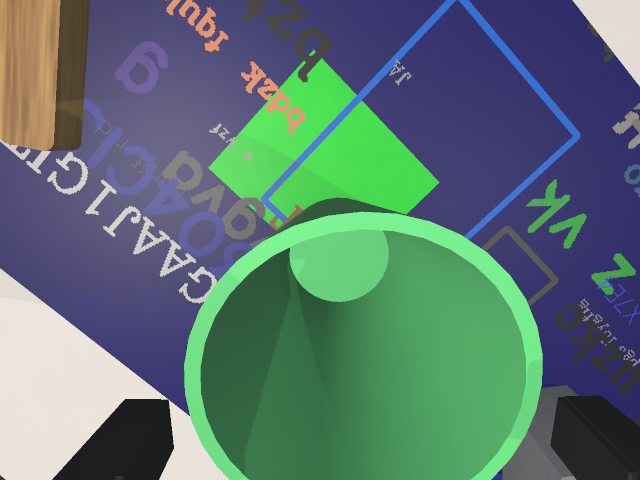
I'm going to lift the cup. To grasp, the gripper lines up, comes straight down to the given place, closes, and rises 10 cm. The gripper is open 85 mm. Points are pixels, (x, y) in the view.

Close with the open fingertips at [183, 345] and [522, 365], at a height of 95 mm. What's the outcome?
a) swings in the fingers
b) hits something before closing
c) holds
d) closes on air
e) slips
c
